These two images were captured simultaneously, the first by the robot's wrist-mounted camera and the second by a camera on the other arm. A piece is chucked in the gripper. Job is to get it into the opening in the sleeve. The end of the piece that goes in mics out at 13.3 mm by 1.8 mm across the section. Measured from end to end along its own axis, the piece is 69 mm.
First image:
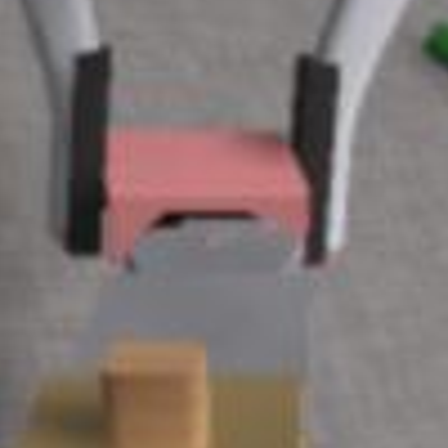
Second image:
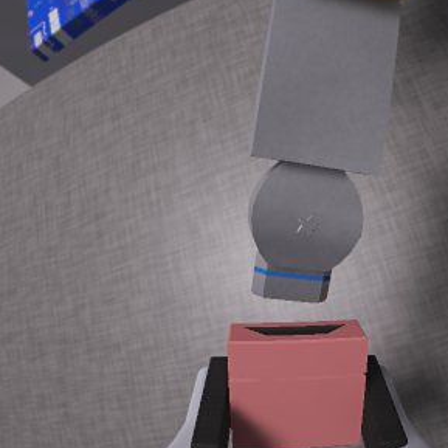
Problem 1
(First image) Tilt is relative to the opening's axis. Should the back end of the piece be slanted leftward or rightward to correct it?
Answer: It should be slanted rightward.

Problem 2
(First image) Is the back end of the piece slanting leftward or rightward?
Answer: It slants leftward.

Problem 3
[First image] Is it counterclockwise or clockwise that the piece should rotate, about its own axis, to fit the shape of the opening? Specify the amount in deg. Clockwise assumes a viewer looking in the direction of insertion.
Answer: 4° clockwise

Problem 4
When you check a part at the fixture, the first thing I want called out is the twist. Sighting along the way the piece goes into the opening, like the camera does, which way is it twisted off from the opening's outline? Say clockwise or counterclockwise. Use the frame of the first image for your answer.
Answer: counterclockwise

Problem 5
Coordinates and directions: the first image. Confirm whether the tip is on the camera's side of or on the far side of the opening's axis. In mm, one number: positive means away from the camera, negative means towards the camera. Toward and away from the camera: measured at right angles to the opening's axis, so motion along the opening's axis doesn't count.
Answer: -2.7

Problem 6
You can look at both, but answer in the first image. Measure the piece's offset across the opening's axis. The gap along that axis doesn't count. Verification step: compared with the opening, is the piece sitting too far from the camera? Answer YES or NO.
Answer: NO
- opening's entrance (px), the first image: (207, 227)
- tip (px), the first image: (225, 225)
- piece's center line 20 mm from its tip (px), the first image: (211, 299)
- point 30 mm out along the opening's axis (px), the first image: (230, 340)
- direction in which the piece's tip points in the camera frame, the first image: [0.13, -0.21, 0.97]
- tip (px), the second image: (289, 299)
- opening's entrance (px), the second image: (296, 330)
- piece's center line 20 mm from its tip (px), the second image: (309, 181)
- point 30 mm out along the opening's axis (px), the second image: (296, 162)
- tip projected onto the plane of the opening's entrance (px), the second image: (289, 337)
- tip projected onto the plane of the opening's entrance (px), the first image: (220, 204)

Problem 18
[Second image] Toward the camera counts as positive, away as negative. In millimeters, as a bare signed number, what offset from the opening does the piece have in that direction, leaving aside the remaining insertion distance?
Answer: 3.2

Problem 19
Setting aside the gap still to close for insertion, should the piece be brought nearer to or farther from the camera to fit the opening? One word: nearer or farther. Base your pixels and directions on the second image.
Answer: farther
